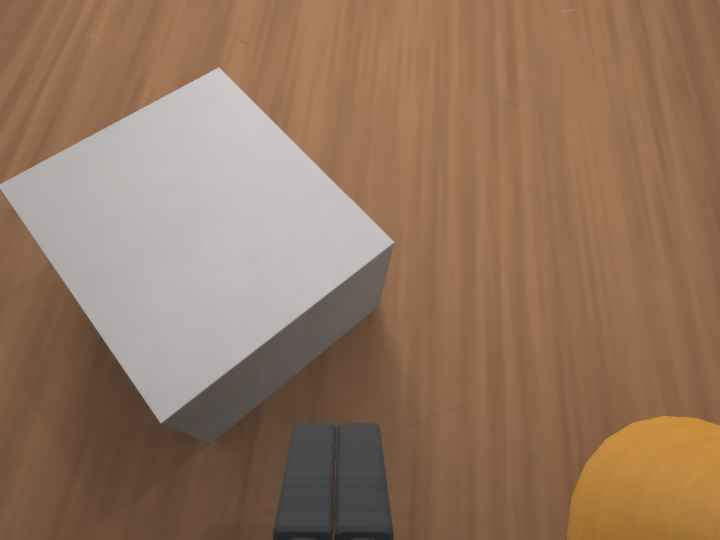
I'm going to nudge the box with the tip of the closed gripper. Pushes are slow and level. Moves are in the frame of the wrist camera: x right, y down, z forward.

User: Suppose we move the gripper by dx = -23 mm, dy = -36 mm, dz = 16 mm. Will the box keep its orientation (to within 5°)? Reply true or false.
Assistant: true

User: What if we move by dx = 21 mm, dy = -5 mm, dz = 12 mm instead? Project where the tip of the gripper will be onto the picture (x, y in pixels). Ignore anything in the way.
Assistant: [432, 434]

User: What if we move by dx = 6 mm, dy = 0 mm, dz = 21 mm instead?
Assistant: [364, 441]

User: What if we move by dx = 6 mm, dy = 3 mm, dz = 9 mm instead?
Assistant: [365, 472]
